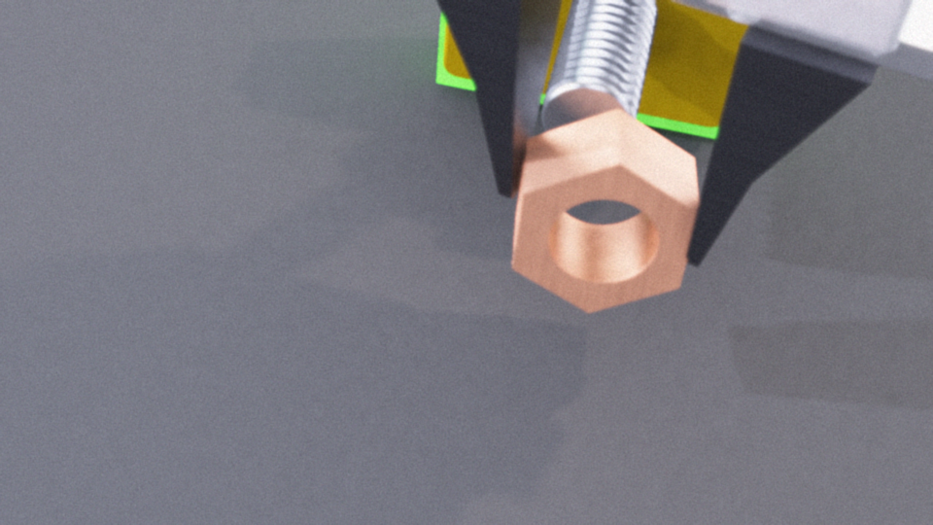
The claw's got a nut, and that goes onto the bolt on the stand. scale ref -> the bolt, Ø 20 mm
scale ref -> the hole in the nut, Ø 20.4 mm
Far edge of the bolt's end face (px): [579, 154]
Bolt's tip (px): [586, 122]
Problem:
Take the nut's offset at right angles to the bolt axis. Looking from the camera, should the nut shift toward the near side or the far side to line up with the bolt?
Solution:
Far side
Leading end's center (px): [603, 185]
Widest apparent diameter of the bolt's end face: 88 px
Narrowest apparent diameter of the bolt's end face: 67 px
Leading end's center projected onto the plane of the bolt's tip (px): [616, 125]
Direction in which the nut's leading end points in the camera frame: [0.08, -0.67, 0.74]
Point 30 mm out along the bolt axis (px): [562, 222]
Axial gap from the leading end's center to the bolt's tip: 18.4 mm
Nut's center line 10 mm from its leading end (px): [603, 218]
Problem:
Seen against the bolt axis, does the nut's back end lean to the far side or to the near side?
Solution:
Near side
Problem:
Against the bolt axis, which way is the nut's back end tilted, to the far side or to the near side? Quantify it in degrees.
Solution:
Near side, 6°
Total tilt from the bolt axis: 9°
